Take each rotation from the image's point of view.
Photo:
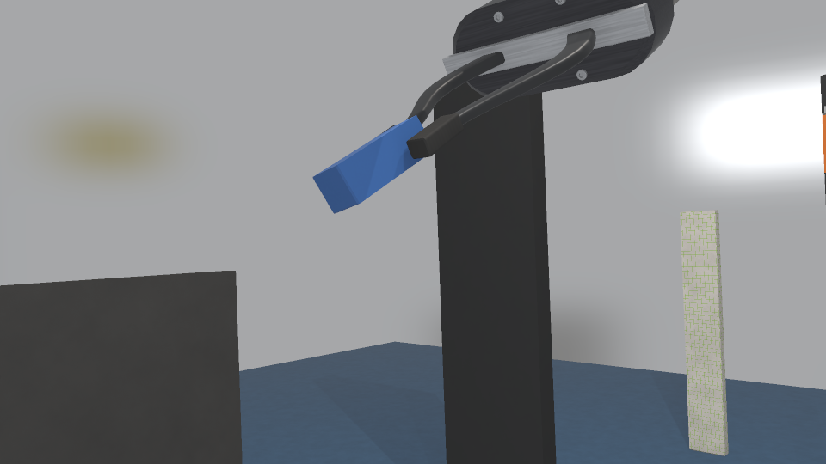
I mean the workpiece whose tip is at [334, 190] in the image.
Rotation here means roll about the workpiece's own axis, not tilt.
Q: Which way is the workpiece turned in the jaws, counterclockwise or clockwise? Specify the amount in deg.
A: counterclockwise, 12°
